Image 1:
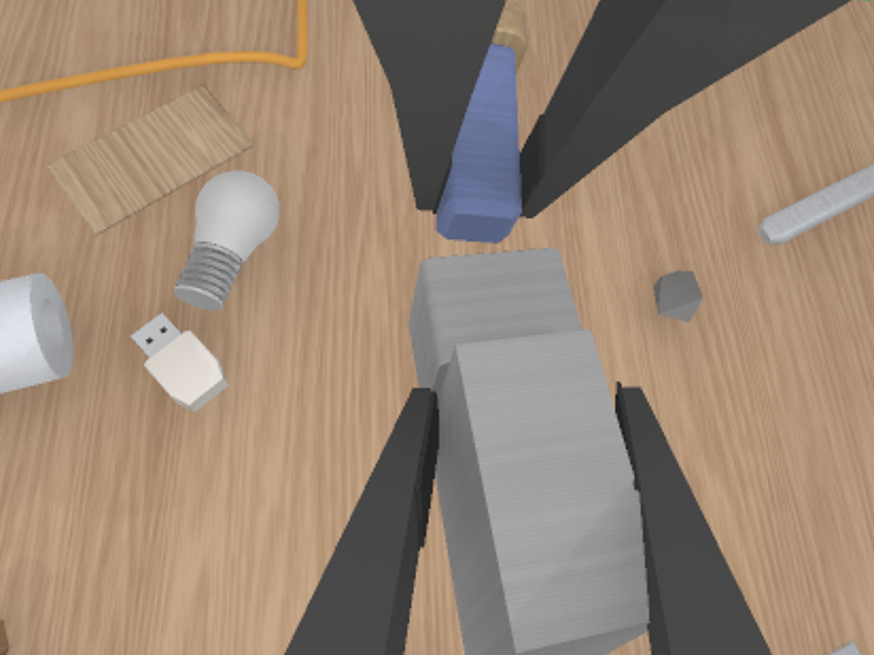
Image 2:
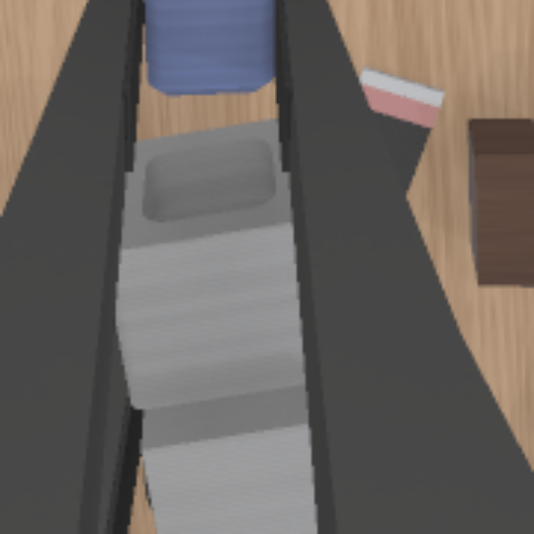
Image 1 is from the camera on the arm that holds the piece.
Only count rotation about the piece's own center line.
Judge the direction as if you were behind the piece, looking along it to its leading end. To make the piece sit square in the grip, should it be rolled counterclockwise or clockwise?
counterclockwise
